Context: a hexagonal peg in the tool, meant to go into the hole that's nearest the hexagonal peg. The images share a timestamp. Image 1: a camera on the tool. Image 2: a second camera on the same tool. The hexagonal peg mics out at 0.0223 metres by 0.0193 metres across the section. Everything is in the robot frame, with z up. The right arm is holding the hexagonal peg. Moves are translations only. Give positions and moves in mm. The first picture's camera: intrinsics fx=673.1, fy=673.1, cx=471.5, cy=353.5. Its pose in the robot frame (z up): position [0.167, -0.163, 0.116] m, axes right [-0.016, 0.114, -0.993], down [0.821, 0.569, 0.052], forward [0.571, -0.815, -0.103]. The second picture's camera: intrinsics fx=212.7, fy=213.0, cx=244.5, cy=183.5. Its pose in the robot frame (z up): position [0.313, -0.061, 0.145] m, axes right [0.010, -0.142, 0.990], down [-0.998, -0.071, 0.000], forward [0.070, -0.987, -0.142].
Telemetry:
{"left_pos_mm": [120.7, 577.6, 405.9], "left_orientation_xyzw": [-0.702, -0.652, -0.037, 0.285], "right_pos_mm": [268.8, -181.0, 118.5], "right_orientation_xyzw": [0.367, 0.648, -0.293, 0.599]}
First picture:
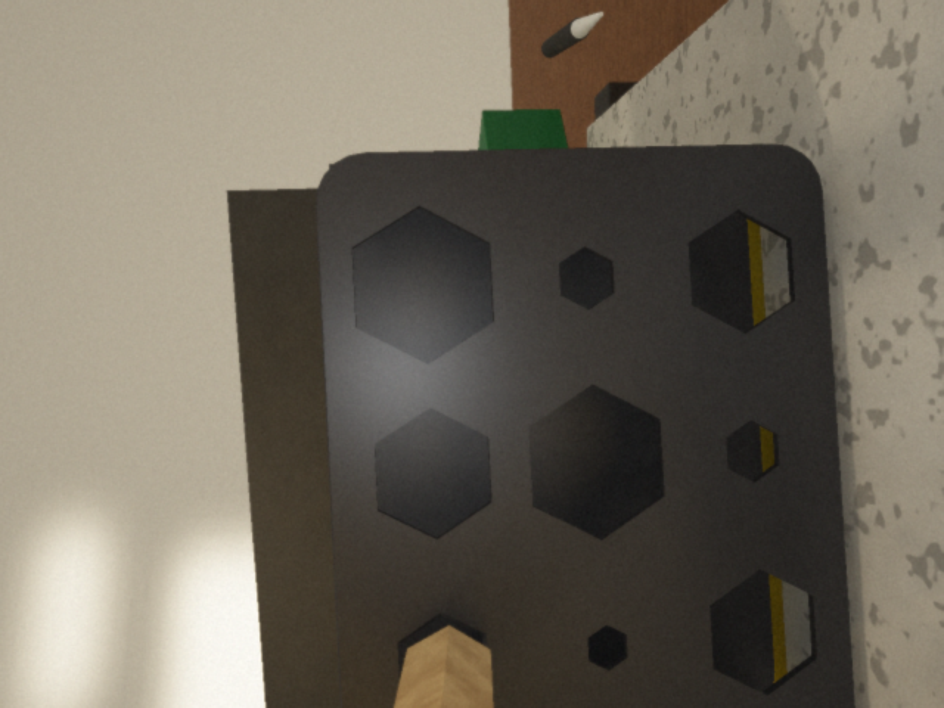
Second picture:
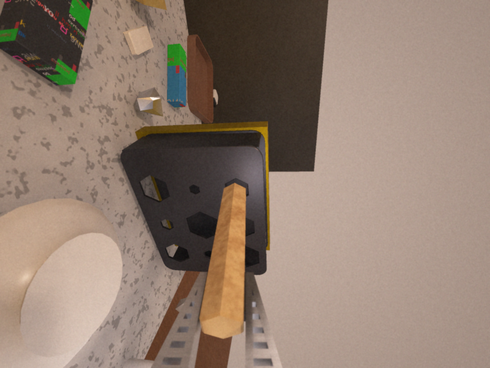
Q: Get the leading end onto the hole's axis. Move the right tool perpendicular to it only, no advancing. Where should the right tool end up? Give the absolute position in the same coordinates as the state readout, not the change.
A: [269.1, -180.8, 119.5]
